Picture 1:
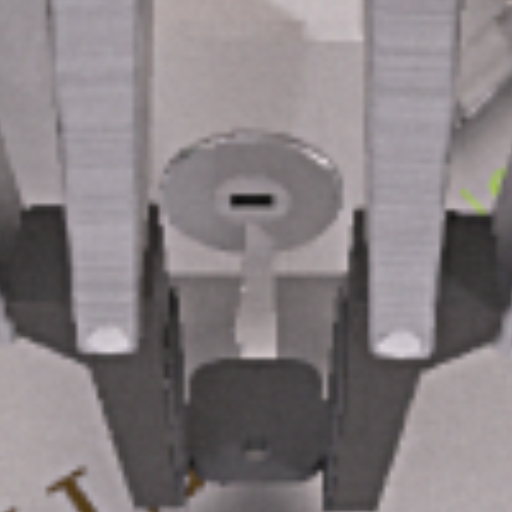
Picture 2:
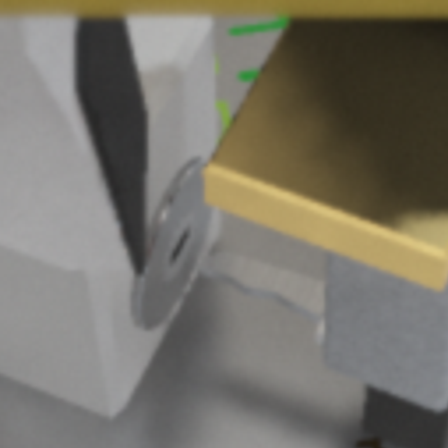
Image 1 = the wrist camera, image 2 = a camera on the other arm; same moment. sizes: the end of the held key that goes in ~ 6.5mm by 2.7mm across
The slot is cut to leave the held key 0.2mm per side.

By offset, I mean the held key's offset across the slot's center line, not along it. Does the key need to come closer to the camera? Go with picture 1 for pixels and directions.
Yes.
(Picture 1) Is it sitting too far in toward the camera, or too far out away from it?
Too far out away from it
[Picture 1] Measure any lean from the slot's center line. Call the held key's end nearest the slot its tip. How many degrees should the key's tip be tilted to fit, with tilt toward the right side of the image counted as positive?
2°
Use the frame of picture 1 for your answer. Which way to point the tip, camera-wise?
Toward the camera.
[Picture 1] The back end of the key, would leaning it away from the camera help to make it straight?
Yes
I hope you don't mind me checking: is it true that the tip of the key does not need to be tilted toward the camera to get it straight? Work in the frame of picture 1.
No
